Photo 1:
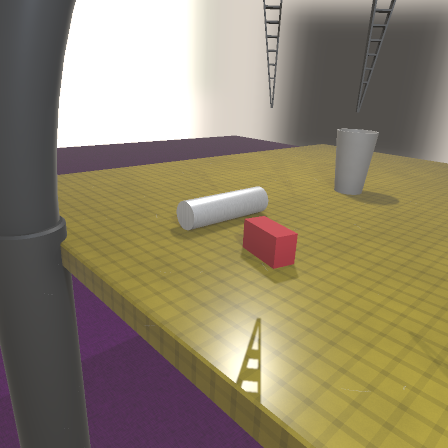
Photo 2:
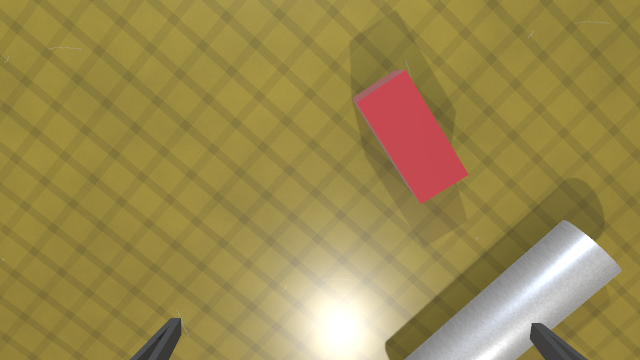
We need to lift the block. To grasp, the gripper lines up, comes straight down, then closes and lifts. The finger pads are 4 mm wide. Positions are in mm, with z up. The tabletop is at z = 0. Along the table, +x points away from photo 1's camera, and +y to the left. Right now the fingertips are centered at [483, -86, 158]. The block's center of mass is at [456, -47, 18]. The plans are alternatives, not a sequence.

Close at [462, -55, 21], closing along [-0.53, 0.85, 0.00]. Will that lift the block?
Yes.

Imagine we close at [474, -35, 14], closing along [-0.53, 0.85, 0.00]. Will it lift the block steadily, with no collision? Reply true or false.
true

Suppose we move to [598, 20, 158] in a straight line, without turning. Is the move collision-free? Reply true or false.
true

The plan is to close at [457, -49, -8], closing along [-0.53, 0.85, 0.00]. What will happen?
A finger hits the table on the way in.

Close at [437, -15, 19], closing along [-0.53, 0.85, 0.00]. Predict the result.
A finger hits the block on the way in.

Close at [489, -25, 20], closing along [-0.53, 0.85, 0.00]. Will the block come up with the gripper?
No

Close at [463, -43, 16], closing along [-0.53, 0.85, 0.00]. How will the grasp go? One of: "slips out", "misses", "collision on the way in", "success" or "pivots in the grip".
success

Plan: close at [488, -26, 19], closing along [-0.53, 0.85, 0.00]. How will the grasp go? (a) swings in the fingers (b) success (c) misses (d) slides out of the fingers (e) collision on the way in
c

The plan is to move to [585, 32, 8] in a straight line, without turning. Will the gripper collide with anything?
Yes.

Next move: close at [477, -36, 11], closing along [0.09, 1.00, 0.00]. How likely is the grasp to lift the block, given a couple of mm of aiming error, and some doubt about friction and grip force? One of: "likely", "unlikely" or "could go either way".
could go either way

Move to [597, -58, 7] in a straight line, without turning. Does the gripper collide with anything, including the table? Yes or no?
Yes

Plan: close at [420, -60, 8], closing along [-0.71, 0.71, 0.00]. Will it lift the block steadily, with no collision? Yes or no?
No

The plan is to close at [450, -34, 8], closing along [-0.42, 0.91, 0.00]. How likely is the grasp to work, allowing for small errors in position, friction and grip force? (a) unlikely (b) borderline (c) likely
c

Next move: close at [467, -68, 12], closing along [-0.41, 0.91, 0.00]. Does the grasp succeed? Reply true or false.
true

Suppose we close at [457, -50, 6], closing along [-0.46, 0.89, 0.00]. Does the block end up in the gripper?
Yes
